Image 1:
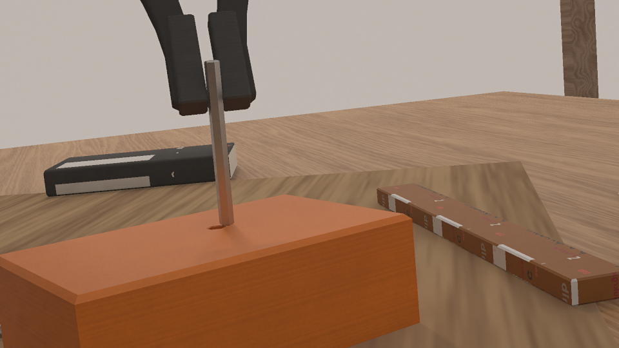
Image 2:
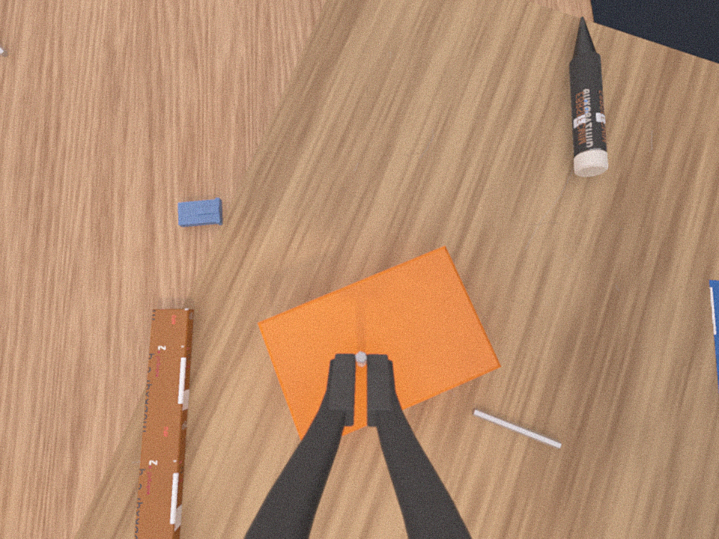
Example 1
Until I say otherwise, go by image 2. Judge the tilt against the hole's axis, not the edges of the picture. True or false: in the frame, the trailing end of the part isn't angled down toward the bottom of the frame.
True
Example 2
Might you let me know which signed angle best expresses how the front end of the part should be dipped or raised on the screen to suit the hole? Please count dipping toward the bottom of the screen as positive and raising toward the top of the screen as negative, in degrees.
-6°
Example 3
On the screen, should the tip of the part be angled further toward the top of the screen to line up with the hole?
Yes
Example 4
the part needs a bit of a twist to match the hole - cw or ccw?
ccw
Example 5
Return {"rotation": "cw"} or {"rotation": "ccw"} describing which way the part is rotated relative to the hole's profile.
{"rotation": "cw"}
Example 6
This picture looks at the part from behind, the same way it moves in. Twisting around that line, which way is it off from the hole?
Clockwise.
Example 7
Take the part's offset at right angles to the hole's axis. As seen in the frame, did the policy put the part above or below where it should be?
Below
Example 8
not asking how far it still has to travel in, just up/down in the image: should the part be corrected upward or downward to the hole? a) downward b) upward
b
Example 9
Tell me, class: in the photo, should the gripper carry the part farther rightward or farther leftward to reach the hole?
It should carry it farther rightward.
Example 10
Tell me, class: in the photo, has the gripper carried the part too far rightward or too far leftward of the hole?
It has carried it too far leftward.
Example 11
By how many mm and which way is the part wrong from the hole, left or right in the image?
3.3 mm left
